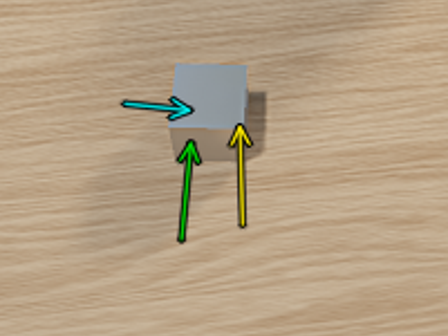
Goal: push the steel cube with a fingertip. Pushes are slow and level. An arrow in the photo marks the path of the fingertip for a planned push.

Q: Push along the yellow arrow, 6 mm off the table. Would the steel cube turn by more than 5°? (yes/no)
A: yes
